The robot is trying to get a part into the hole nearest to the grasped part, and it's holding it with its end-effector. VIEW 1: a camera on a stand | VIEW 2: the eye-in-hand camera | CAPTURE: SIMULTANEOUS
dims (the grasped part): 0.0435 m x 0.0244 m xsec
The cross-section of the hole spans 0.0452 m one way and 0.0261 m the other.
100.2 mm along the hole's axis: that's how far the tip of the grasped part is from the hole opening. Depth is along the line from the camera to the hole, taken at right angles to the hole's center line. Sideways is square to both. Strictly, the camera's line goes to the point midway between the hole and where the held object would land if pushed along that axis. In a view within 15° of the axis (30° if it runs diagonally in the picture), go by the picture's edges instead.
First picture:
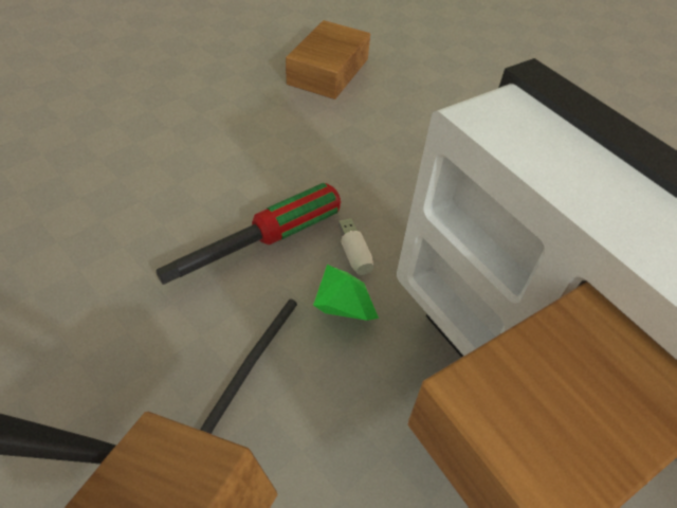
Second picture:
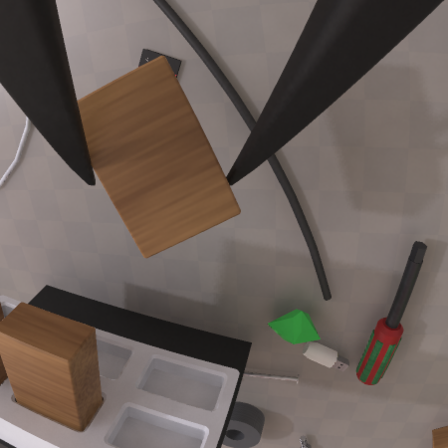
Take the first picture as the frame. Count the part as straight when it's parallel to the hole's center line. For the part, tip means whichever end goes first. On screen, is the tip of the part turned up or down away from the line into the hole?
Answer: up
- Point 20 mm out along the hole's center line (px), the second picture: (185, 359)
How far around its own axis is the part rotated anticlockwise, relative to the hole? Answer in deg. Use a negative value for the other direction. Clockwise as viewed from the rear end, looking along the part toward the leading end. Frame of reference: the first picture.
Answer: +24
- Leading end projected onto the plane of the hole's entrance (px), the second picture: (175, 376)
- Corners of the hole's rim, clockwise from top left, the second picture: (153, 355), (225, 375), (213, 409), (137, 386)
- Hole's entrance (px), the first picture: (450, 299)
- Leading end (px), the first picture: (210, 450)
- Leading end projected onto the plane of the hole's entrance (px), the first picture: (457, 311)
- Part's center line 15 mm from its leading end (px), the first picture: (179, 494)
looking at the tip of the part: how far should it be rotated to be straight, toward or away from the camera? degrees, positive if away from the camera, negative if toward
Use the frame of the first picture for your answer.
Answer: -15°
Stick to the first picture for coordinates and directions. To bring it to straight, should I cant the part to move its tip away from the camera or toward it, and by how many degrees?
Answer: Tip toward the camera, 15°
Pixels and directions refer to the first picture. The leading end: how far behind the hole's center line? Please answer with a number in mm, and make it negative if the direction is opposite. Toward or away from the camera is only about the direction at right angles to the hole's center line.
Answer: -0.1
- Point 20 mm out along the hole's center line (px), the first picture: (409, 322)
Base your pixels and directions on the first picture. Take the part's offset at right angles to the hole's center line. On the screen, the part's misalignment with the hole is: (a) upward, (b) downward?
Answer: (b) downward
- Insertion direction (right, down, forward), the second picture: [0.00, 0.88, 0.47]
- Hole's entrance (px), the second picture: (182, 381)
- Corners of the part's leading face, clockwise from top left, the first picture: (147, 411), (249, 447), (277, 491), (179, 451)
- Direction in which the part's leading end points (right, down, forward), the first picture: [0.46, -0.63, 0.63]
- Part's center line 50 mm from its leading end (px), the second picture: (135, 121)
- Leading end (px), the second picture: (190, 226)
